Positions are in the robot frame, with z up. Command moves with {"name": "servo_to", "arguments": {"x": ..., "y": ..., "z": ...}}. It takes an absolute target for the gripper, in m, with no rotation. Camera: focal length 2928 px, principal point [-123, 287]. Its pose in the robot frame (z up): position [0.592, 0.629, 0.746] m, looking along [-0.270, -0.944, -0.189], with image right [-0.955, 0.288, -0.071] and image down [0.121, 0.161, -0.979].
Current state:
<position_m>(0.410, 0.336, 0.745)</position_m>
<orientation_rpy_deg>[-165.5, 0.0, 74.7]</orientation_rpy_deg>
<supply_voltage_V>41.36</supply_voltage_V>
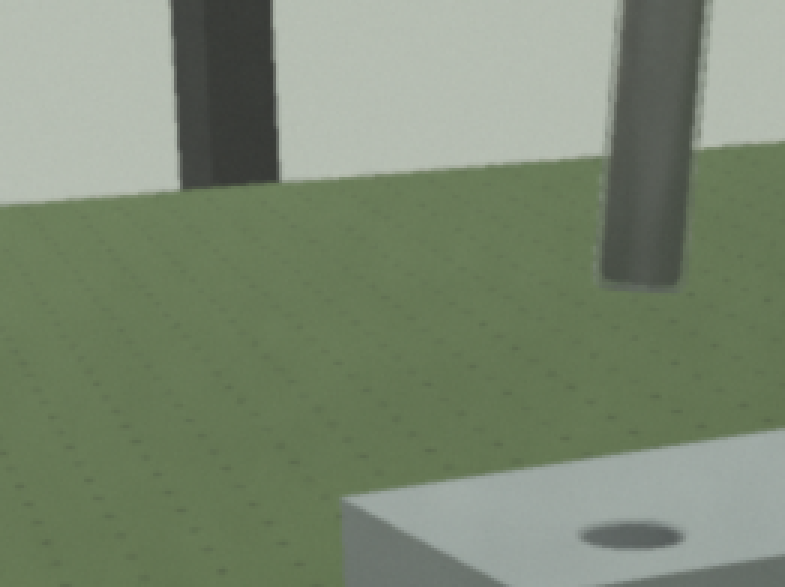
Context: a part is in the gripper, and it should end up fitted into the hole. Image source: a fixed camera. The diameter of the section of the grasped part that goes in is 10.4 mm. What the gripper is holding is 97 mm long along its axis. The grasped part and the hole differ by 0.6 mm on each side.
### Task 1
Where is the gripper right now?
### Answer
(0.410, 0.336, 0.745)
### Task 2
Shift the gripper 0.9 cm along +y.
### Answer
{"name": "servo_to", "arguments": {"x": 0.410, "y": 0.345, "z": 0.745}}
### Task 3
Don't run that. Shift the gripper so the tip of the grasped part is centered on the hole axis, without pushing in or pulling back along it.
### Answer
{"name": "servo_to", "arguments": {"x": 0.412, "y": 0.337, "z": 0.745}}
